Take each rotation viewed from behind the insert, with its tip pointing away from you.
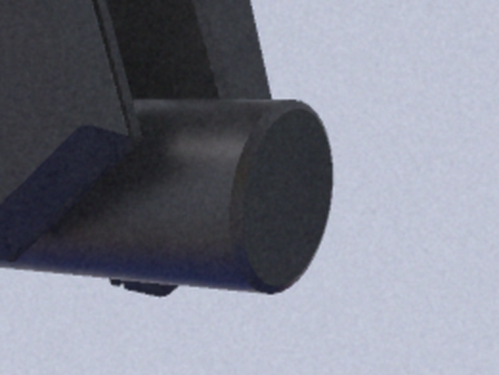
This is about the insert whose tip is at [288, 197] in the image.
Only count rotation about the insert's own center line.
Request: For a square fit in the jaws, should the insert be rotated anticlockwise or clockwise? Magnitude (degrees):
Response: 1° clockwise
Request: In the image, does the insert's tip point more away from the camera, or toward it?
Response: Toward
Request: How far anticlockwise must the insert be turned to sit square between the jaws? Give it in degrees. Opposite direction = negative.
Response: -1
